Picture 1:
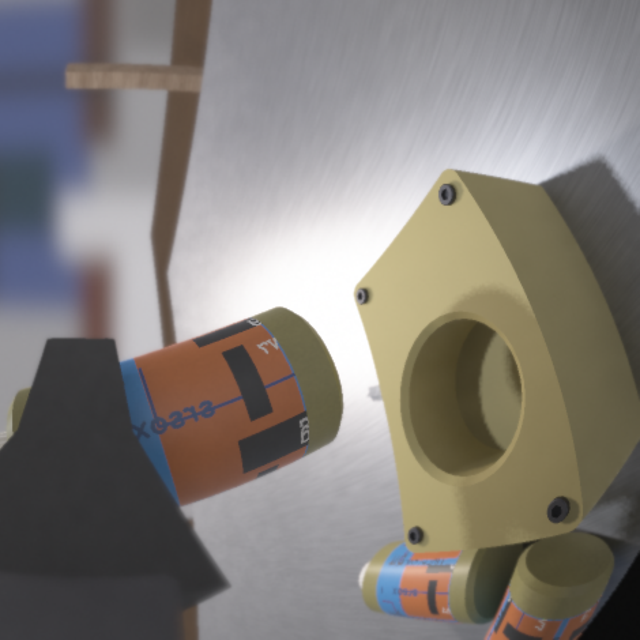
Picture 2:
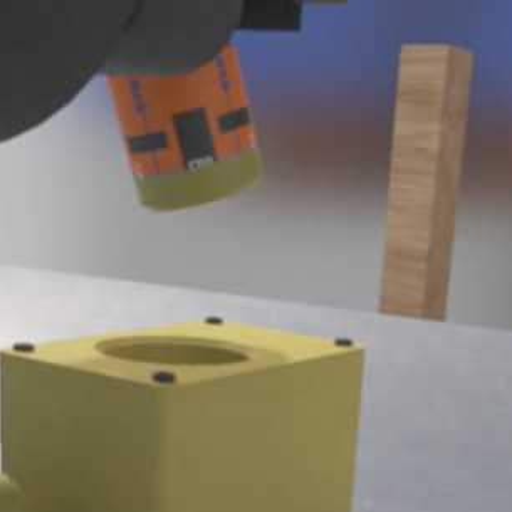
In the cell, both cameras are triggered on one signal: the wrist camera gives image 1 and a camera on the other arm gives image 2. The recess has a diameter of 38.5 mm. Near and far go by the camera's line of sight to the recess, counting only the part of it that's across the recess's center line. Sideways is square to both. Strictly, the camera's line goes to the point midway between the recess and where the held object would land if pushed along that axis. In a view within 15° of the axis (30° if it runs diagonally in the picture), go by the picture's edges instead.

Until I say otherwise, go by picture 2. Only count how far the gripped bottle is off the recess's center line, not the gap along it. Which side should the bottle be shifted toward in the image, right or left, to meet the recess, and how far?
Left, 5.3 mm

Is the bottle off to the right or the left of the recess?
It's off to the right.

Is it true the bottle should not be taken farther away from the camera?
Yes

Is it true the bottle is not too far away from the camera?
No

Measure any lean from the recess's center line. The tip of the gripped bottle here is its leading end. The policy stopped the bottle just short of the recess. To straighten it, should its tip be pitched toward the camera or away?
Its tip should be pitched toward the camera.

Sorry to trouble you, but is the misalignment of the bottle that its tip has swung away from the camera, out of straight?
Yes

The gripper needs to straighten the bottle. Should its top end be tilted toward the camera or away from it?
away

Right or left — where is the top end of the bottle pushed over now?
It is pushed over to the left.

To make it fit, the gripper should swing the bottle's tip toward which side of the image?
Left
